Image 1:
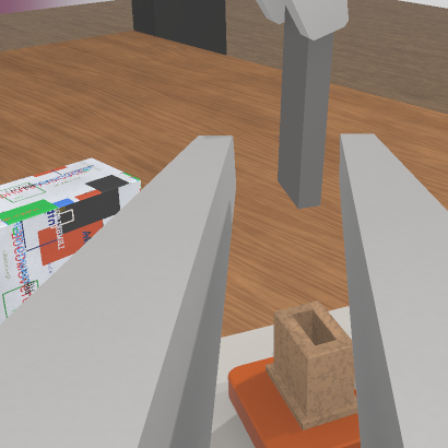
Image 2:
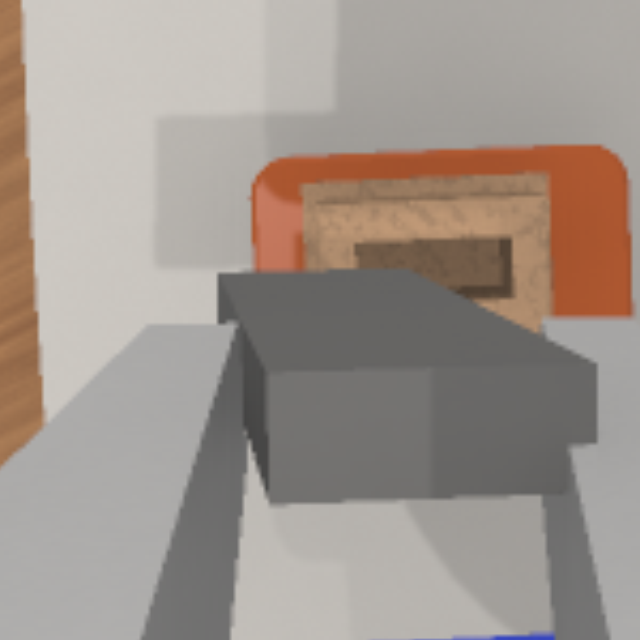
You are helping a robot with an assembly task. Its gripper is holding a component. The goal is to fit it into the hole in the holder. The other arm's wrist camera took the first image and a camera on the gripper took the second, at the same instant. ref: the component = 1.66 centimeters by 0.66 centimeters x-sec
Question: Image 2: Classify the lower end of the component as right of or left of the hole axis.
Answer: left
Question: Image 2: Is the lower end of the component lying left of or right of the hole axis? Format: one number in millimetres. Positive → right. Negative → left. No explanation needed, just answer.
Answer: -12.1
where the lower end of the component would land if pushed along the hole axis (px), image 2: (321, 277)
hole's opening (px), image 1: (313, 326)
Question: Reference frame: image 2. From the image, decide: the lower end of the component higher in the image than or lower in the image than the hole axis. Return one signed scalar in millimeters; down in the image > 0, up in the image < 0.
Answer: +0.5
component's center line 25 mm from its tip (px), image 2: (338, 334)
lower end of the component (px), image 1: (298, 192)
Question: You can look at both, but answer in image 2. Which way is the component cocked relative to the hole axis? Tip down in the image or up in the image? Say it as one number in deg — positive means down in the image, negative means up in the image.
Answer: 0
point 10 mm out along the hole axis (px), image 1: (314, 297)
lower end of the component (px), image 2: (312, 307)
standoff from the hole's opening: 37.8 mm
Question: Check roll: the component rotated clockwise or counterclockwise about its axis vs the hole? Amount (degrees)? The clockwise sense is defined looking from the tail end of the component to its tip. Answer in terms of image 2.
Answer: 2° clockwise
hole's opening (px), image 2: (434, 270)
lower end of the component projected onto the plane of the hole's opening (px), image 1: (296, 305)
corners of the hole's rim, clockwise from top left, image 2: (354, 242), (511, 235), (513, 299), (357, 306)
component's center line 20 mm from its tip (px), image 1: (302, 129)
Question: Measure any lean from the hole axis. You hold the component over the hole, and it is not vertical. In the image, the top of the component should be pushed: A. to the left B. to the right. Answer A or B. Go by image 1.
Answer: A
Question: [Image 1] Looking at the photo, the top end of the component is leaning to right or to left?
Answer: right
